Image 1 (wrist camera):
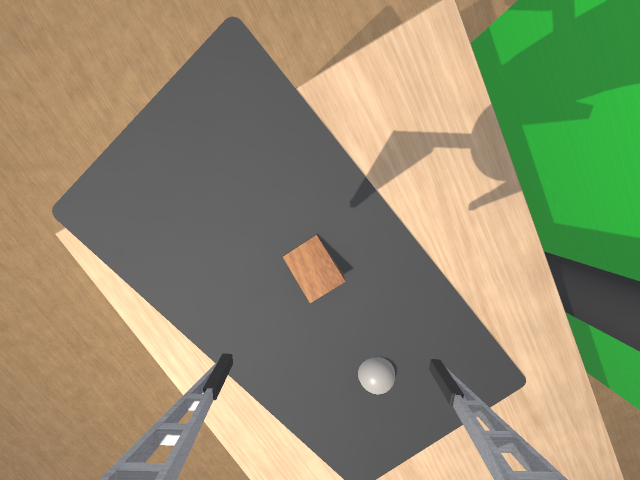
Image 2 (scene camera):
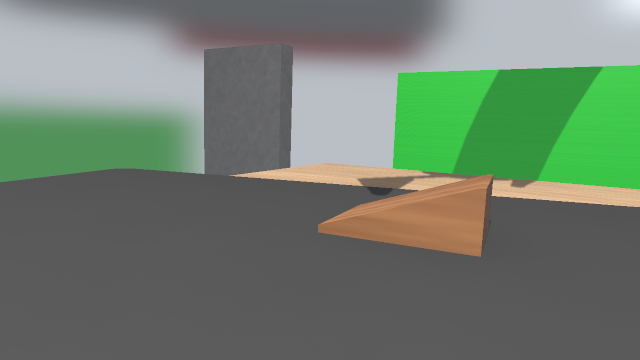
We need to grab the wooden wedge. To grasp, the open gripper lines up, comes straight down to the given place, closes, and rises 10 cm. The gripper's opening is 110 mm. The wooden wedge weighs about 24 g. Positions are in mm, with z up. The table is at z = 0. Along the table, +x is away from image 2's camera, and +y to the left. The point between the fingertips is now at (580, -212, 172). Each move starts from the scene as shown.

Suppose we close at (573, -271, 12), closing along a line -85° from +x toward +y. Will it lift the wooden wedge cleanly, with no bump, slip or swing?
No

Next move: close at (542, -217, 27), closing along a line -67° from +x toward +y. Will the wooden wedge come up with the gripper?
No
